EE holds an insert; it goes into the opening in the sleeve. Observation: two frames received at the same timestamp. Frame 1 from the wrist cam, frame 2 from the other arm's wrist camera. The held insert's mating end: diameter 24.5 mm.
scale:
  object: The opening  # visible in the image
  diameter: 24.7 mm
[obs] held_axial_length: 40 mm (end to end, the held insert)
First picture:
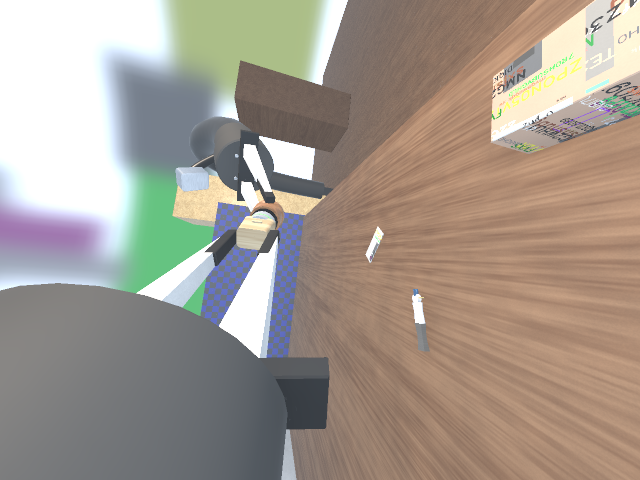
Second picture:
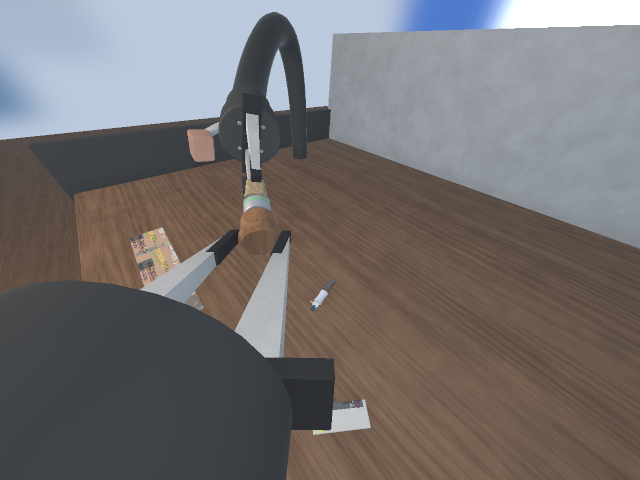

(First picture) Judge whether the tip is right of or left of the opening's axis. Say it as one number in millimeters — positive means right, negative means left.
0.4
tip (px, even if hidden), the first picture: (263, 222)
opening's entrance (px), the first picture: (264, 221)
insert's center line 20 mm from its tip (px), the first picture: (258, 230)
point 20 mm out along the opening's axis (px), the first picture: (259, 228)
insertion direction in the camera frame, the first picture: [-0.03, -0.37, 0.93]
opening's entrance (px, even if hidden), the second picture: (258, 220)
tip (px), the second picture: (257, 215)
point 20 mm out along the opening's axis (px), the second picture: (257, 206)
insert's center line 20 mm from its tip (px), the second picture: (256, 201)
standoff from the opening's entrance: 7.2 mm
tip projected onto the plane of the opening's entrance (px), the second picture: (258, 221)
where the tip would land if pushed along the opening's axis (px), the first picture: (264, 220)
